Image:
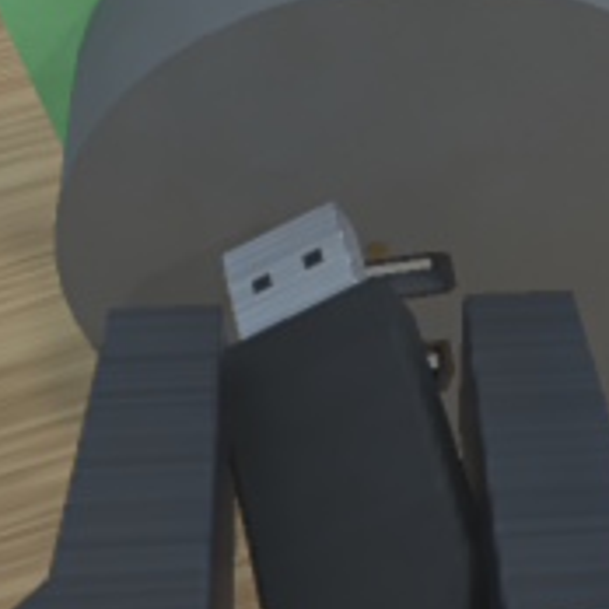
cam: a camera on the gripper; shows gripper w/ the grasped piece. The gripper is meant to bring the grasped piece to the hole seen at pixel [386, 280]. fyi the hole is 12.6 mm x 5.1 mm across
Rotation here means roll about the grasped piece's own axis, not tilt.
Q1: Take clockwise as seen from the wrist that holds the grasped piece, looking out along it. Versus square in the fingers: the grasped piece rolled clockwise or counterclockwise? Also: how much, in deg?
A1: counterclockwise, 24 degrees
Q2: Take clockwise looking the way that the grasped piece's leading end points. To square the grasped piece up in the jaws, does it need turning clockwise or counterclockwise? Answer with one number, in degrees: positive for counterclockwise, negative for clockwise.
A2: -24
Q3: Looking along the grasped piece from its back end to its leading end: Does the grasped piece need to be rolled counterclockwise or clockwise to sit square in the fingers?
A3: clockwise
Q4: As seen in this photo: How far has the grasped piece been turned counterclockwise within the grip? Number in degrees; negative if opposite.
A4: 24
